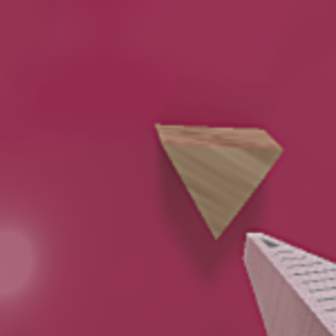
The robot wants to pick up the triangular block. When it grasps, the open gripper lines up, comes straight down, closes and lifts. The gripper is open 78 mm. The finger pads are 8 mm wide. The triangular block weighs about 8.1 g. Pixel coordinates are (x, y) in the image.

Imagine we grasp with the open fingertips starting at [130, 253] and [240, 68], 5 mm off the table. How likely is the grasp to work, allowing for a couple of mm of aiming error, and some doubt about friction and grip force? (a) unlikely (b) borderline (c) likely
b
